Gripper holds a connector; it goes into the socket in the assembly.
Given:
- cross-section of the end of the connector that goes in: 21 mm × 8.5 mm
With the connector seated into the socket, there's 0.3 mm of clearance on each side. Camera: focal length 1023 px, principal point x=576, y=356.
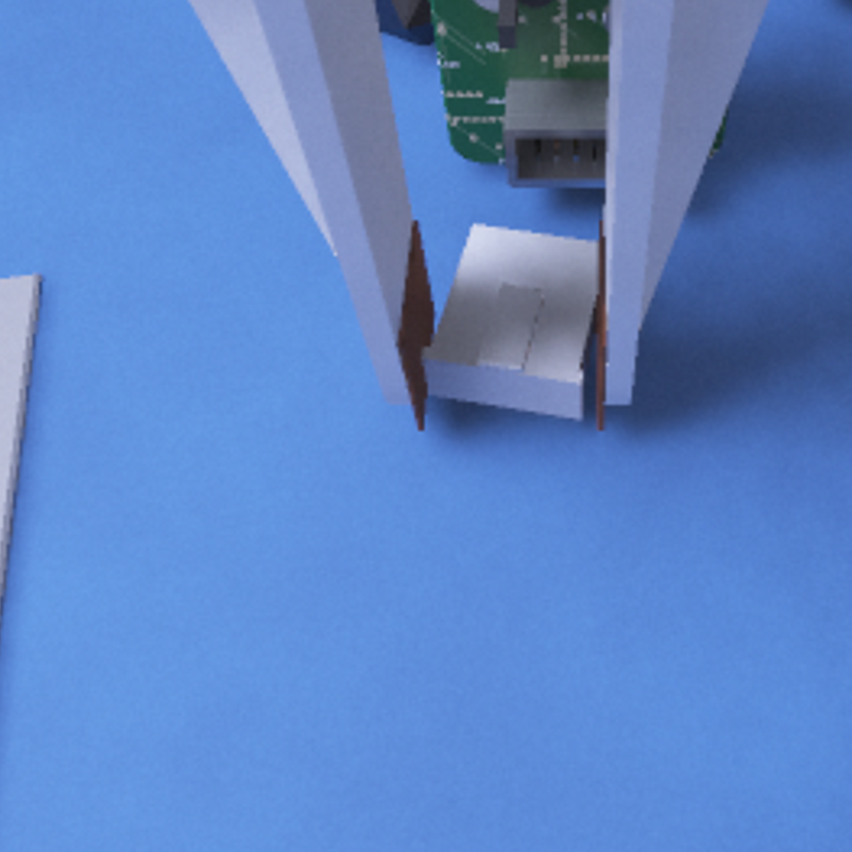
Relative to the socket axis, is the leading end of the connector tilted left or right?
right
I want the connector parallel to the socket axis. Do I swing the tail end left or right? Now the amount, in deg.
11.0° right
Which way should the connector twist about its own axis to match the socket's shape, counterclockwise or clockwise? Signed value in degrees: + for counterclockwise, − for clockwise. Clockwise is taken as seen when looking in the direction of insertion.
0.0
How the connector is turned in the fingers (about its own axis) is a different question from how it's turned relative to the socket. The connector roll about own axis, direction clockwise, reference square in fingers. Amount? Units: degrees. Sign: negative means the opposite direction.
+0.1
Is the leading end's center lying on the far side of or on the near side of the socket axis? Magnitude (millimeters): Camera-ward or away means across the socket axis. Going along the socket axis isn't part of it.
7.0 mm to the far side
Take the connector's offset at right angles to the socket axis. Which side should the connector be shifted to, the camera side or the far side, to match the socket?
The camera side, 7.0 mm.
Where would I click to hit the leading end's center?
x=541, y=251
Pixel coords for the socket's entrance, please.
x=585, y=159
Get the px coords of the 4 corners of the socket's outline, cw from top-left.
x=514, y=137, x=656, y=137, x=652, y=180, x=517, y=180
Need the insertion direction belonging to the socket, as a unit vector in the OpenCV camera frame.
[0.00, -0.82, 0.57]
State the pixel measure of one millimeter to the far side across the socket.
4.7
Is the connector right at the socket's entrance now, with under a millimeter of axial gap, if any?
no
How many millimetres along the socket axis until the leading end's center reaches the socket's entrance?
13.1 mm
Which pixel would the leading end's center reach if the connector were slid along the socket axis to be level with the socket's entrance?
x=543, y=190
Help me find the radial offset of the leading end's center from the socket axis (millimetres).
9.6
